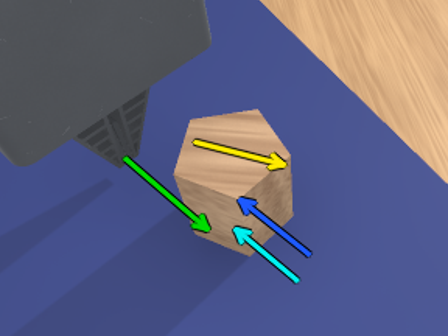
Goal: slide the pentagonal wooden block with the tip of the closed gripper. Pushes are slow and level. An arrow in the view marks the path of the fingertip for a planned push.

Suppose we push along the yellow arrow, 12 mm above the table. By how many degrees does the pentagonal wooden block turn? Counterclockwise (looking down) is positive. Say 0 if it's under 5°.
-53
